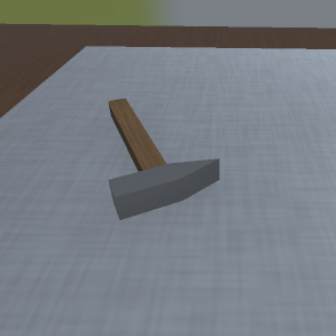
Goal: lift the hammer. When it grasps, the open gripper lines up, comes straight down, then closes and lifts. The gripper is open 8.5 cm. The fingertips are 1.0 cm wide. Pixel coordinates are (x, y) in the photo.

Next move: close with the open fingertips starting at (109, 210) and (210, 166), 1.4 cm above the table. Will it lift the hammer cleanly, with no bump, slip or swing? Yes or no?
No
